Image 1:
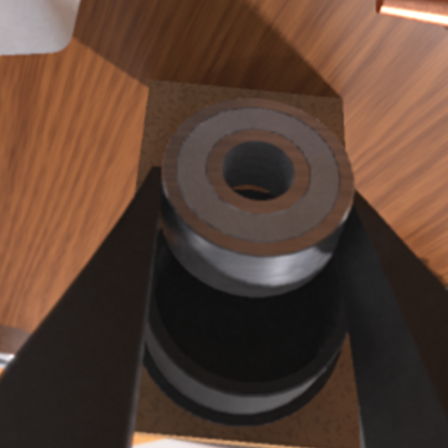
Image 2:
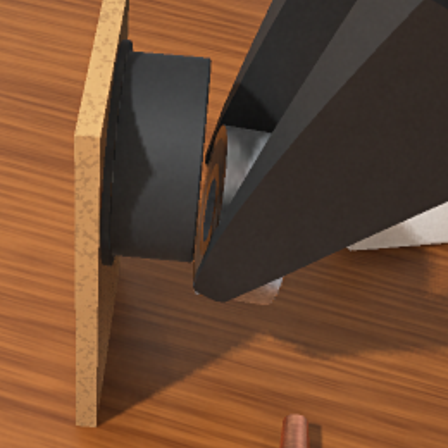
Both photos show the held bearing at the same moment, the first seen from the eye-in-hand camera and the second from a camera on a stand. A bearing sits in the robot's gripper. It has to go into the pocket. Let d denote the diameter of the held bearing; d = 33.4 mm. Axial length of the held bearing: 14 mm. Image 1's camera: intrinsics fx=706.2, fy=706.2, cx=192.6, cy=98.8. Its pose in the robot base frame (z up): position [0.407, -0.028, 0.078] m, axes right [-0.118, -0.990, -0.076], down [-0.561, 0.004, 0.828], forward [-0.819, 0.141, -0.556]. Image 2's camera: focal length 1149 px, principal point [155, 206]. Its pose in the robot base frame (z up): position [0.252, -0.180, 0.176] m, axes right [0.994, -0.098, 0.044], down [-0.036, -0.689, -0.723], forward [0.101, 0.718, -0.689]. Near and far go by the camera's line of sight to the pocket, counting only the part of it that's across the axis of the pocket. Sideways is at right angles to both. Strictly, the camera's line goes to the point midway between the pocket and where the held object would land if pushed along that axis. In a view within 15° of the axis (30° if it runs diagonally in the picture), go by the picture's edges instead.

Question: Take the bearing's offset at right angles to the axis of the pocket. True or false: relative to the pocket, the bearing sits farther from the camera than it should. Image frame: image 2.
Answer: True
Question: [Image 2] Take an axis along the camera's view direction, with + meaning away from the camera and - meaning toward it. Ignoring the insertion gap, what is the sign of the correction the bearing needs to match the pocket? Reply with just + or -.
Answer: -
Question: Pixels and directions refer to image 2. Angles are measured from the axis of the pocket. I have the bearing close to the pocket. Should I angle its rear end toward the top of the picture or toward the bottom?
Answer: Top
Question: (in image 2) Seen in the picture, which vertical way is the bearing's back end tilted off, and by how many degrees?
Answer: Down, 4°
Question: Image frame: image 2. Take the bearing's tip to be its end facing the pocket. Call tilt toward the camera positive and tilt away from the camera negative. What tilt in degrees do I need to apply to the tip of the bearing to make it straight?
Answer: -6°
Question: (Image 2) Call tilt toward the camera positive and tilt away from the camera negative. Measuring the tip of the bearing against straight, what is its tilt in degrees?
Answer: +6°
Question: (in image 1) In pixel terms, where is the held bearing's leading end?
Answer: [249, 213]
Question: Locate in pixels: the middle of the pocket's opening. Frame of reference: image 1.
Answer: [248, 284]
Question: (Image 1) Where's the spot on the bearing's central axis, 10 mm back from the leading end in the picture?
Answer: [255, 183]
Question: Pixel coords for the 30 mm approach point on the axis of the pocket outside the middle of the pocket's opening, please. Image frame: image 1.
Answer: [274, 214]
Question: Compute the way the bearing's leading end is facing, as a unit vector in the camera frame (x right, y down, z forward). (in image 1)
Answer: [-0.04, 0.65, 0.76]
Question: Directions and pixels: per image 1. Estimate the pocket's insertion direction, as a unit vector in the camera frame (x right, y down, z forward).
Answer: [-0.06, 0.55, 0.83]
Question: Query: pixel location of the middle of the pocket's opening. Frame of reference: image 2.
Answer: [202, 160]
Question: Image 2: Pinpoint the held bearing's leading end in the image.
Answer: [209, 209]
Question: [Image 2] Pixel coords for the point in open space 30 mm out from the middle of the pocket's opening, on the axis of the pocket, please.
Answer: [362, 175]
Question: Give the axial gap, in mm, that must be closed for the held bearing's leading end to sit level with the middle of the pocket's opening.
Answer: 2.3 mm
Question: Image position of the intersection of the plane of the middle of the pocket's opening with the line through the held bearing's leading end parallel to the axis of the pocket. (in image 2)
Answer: [197, 208]
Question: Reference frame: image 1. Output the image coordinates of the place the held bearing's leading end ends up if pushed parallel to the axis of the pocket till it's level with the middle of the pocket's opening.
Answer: [248, 218]
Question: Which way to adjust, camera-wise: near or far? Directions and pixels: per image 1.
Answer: Near.
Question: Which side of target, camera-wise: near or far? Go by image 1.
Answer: Far.
